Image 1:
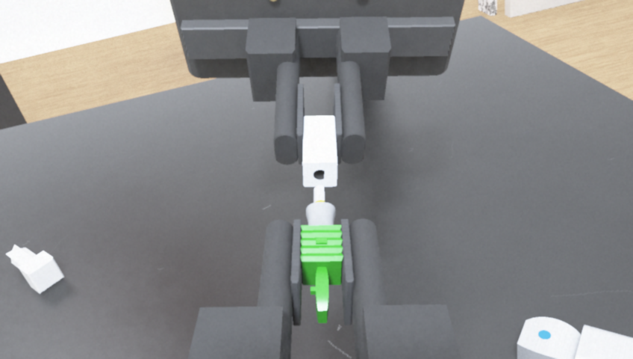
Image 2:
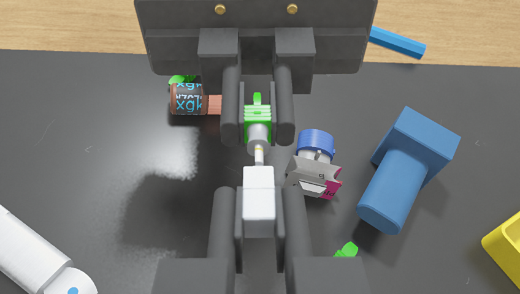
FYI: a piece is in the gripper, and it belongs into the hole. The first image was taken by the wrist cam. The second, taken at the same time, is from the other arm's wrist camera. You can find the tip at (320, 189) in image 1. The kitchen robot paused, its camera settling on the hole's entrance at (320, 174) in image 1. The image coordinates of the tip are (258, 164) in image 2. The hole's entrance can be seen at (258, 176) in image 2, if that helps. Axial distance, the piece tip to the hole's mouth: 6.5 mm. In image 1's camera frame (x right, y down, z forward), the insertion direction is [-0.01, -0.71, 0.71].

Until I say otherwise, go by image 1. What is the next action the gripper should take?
It's lined up and straight, so push it straight in.
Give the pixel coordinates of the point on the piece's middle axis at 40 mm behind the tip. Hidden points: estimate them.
(322, 301)
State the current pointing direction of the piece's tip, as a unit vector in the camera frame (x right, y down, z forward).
[-0.01, -0.71, 0.71]
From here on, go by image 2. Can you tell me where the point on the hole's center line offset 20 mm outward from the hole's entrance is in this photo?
(257, 141)
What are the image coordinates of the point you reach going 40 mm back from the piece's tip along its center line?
(257, 103)
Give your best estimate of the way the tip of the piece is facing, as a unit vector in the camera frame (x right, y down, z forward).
[0.01, 0.66, -0.75]
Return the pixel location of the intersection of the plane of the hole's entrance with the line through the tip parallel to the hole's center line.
(258, 176)
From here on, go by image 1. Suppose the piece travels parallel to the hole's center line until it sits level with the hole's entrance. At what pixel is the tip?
(320, 174)
